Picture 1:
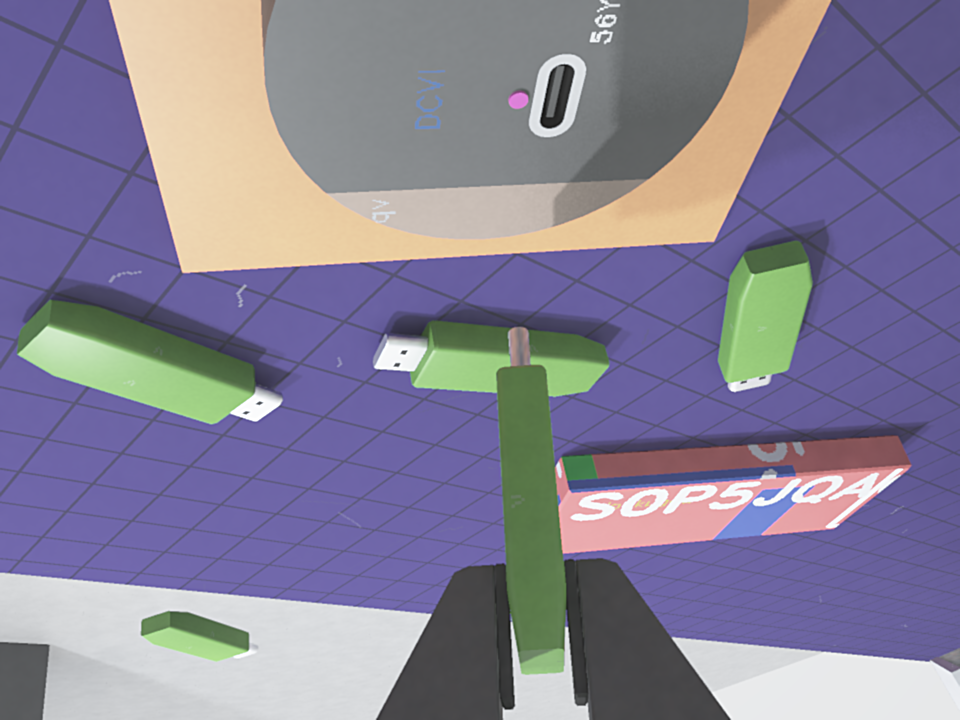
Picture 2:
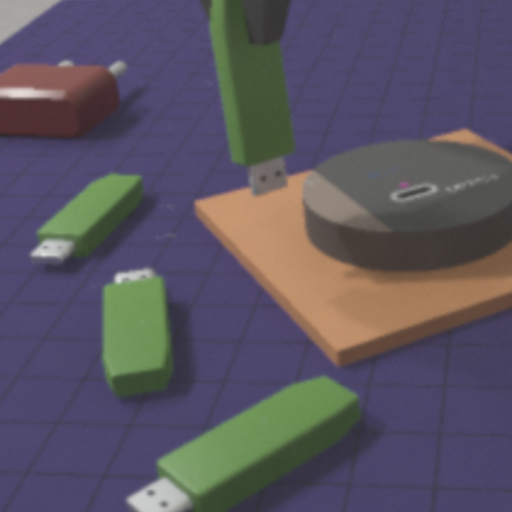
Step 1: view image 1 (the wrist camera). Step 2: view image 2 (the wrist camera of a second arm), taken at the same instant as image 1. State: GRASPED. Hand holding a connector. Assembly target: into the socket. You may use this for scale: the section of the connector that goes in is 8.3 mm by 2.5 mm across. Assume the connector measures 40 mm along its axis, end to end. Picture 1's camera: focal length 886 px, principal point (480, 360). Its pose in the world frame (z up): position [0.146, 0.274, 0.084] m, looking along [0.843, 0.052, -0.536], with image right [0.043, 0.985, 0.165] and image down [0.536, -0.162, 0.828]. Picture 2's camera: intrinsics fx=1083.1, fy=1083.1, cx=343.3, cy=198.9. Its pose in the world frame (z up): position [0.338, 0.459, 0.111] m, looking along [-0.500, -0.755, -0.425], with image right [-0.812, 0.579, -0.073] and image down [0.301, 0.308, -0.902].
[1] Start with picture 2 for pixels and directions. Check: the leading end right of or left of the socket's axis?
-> Left
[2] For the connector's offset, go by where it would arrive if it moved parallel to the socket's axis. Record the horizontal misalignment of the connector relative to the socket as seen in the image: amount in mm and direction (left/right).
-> 29.8 mm left
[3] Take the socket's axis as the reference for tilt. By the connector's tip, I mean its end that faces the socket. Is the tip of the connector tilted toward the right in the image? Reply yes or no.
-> yes
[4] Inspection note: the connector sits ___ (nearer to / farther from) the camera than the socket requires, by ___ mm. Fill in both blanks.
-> Nearer to, 12.7 mm
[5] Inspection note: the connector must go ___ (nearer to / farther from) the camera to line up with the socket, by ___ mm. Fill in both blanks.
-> Farther from, 12.7 mm
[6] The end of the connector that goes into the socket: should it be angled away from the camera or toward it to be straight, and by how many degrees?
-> Away from the camera, 7.0°
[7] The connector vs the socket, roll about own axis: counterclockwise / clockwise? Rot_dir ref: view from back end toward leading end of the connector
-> Counterclockwise
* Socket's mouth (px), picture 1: (556, 97)
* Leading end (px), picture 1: (519, 344)
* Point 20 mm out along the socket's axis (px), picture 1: (602, 242)
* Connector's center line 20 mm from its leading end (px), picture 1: (529, 485)
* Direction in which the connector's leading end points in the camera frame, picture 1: [-0.03, -0.83, 0.56]
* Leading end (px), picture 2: (269, 190)
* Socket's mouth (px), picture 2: (414, 192)
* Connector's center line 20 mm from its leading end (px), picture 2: (254, 94)
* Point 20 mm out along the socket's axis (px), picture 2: (409, 105)
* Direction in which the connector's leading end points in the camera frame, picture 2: [0.13, 0.94, 0.31]
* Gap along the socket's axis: 8.9 mm
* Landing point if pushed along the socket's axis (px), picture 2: (274, 230)
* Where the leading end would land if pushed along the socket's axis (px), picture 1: (506, 290)
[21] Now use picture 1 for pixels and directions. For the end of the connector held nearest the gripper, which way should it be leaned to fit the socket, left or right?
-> right
